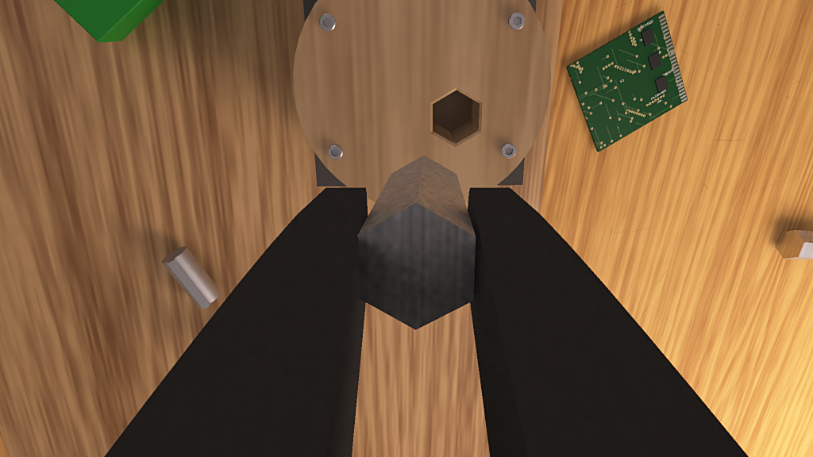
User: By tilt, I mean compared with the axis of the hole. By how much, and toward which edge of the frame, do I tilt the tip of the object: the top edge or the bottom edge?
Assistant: 7° toward the top edge
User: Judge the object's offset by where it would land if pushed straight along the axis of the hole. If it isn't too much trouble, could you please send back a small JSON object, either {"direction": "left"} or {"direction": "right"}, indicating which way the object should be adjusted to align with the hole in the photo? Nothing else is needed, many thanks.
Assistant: {"direction": "right"}
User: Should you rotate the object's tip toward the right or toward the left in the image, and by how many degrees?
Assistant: Toward the left, 3°
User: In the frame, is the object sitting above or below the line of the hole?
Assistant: Below
